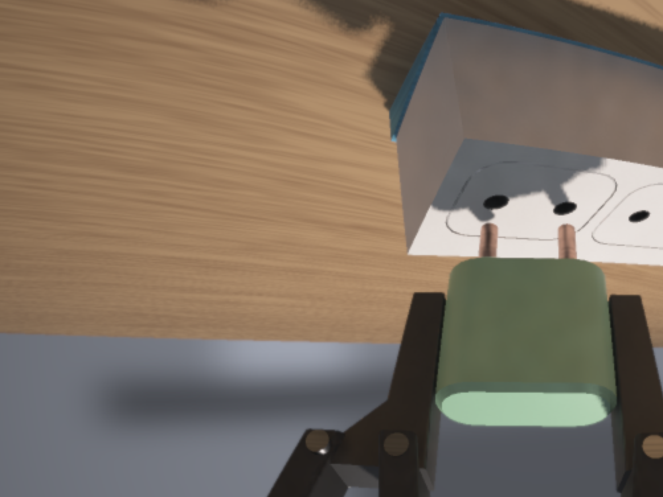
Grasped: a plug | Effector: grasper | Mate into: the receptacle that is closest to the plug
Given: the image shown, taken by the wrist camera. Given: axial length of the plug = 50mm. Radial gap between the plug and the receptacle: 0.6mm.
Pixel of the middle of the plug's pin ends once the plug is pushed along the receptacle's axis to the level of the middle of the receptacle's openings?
(524, 214)

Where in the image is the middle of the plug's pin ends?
(528, 228)

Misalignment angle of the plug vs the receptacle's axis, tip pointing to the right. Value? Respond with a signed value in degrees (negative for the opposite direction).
9.1

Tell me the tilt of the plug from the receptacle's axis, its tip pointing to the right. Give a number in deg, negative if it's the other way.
9.1

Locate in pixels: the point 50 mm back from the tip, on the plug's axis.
(525, 408)

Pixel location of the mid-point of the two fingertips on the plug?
(526, 310)

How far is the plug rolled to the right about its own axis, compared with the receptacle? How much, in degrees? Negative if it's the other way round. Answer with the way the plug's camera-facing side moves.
-22.6

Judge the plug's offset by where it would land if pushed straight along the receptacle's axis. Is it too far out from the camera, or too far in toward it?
Too far out from the camera, 3 mm.

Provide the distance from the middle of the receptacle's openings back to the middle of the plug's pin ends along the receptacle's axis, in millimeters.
4 mm

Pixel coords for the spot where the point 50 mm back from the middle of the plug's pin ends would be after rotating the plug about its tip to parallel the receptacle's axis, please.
(572, 425)

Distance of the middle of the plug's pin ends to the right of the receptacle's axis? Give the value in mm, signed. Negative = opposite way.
-2

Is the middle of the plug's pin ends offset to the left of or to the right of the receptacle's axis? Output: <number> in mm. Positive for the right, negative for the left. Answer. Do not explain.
-2

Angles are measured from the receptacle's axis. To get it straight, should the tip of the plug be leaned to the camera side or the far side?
Lean it 17.0° to the camera side.

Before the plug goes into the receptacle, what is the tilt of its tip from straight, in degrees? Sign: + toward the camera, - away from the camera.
-17.0°

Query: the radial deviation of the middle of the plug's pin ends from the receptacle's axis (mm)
4 mm
